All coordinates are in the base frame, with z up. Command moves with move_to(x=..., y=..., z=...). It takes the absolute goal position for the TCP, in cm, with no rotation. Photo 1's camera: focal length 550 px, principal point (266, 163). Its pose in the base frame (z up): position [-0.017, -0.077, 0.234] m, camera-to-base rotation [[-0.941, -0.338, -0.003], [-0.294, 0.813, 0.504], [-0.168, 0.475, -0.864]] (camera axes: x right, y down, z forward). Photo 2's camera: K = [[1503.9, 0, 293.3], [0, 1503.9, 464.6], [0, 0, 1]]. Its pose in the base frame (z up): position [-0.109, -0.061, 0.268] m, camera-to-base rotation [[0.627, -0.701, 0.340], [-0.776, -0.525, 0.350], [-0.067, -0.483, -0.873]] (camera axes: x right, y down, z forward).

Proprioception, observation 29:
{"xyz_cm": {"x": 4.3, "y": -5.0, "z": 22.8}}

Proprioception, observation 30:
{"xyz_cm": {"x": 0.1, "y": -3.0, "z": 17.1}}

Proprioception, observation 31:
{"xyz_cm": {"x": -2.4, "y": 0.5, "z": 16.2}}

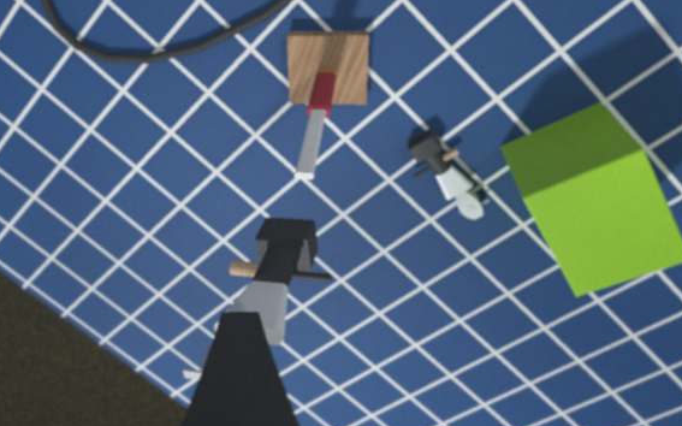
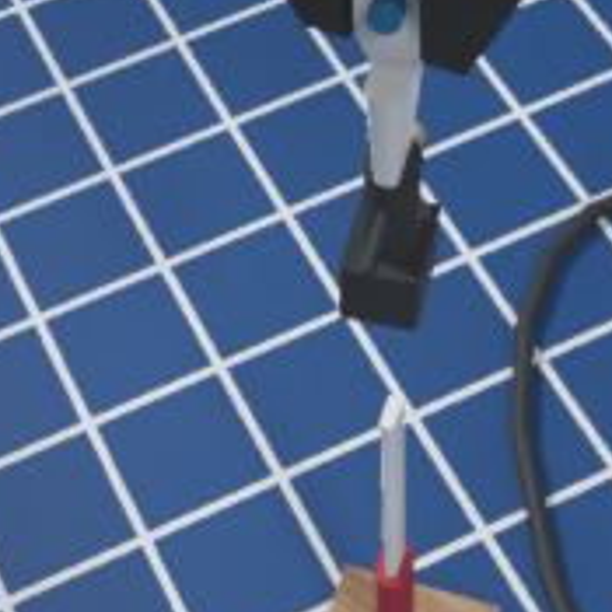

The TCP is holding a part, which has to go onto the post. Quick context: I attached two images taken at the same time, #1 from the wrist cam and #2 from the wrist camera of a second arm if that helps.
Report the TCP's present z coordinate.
16.2

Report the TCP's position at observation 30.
{"x": 0.1, "y": -3.0, "z": 17.1}
